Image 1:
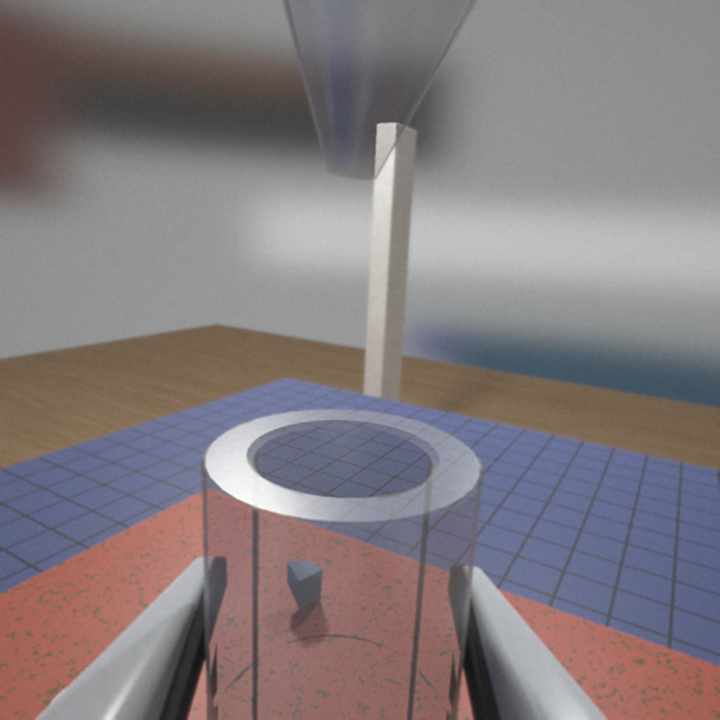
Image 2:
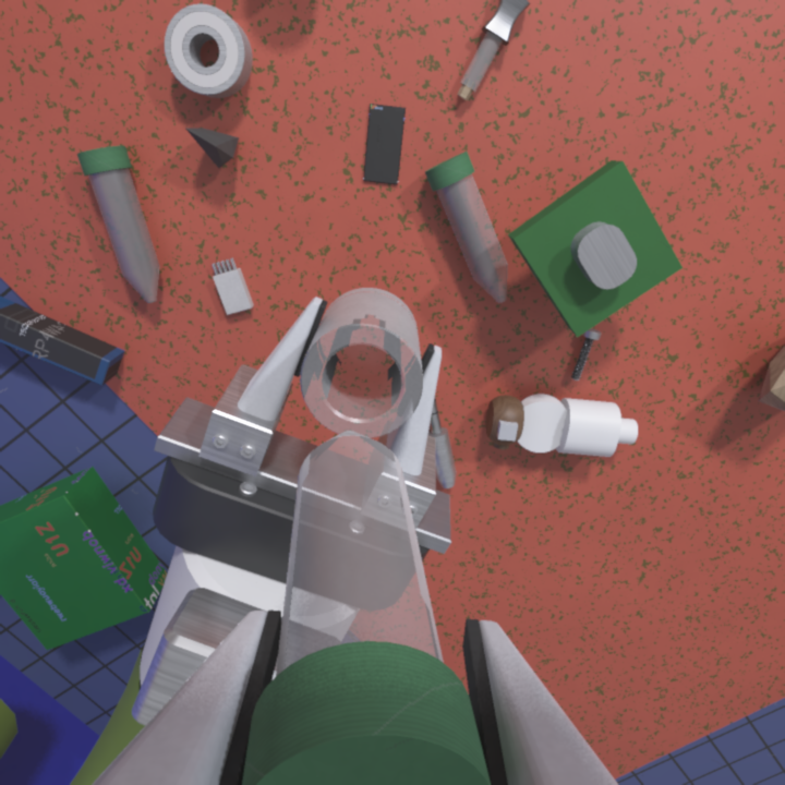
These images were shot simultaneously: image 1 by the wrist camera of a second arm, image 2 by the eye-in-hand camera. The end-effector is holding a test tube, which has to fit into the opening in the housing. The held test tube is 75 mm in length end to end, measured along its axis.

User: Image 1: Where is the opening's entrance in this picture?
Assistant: (343, 452)

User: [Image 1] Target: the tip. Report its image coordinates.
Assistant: (352, 175)

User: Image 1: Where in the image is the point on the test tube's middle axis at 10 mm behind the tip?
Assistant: (366, 61)

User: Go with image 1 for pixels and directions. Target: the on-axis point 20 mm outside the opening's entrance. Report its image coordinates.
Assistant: (351, 267)

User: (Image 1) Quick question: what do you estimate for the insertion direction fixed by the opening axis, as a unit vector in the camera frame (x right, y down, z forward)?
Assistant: [-0.05, 0.97, 0.23]

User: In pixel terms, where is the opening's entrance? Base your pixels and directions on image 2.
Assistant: (361, 383)

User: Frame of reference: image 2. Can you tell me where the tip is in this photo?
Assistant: (349, 441)

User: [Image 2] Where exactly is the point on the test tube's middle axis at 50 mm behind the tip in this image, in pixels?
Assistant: (358, 620)

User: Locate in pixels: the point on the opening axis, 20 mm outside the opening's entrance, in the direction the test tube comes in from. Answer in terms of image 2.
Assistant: (356, 417)

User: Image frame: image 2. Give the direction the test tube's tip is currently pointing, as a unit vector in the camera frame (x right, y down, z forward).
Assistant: [-0.09, -0.37, 0.93]

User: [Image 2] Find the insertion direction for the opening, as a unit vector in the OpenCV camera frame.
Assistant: [0.01, -0.37, 0.93]

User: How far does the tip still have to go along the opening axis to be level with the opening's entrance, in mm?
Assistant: 29 mm

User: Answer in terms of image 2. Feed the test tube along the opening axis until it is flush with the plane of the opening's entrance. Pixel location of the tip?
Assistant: (357, 389)

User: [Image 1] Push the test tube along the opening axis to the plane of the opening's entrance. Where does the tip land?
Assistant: (340, 458)

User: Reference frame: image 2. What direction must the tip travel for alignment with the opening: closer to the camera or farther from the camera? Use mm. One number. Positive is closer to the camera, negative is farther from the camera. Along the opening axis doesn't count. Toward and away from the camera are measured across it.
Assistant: +1

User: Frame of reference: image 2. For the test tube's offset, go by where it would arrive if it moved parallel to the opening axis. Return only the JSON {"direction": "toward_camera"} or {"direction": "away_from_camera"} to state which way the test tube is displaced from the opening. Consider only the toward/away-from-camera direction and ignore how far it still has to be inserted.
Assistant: {"direction": "away_from_camera"}

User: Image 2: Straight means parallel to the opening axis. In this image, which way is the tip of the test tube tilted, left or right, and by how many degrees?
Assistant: Left, 5 degrees

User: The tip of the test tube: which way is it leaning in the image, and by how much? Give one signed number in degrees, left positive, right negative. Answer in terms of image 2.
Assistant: 5°

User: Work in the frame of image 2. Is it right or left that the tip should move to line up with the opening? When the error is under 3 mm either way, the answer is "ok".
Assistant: ok

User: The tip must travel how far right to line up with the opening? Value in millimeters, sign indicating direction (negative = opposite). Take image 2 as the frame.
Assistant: +1
